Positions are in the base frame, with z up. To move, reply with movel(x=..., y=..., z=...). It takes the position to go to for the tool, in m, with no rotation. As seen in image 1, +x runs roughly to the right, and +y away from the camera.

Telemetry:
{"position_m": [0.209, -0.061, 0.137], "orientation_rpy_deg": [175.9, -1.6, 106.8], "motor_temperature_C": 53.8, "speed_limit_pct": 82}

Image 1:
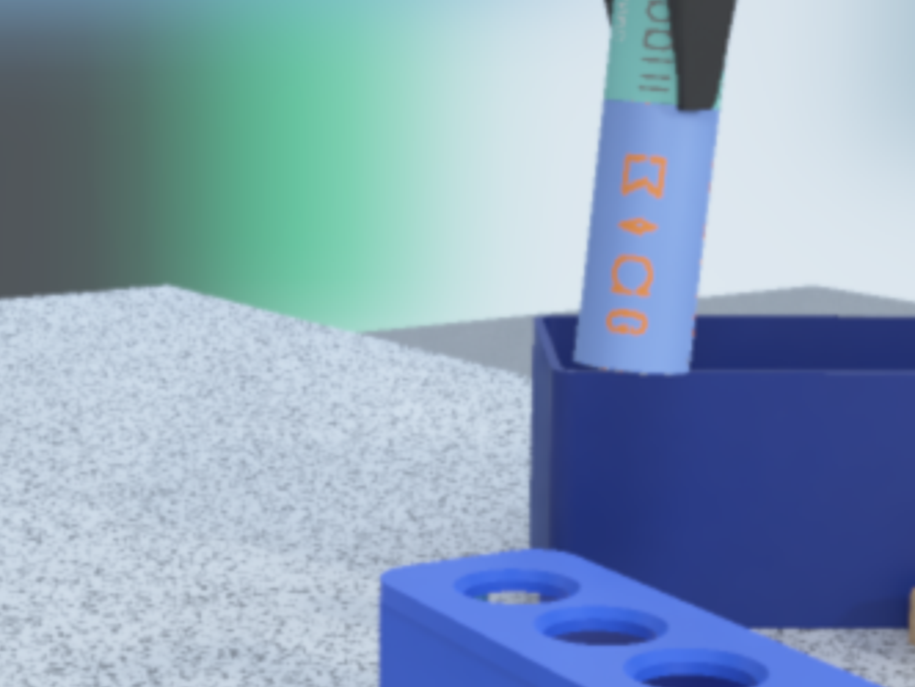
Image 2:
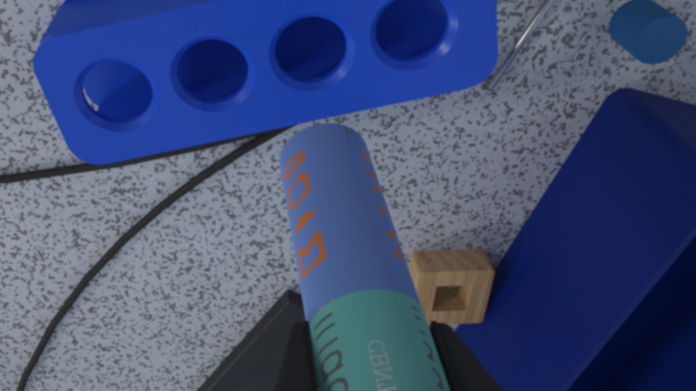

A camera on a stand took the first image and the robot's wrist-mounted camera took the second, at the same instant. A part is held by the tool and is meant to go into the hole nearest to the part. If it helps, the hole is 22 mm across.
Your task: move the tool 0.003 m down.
movel(x=0.209, y=-0.061, z=0.134)
